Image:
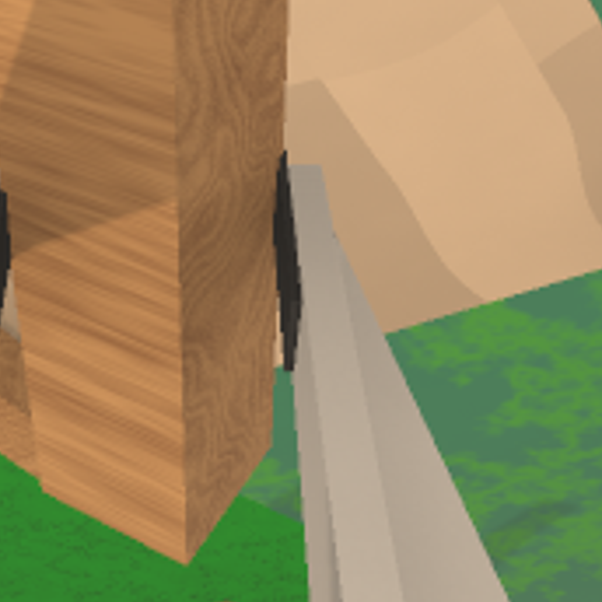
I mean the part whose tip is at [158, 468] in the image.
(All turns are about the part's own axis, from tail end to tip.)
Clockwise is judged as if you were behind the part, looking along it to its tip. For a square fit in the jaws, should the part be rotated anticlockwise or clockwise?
anticlockwise
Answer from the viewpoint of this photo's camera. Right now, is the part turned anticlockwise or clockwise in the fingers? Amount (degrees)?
31° clockwise
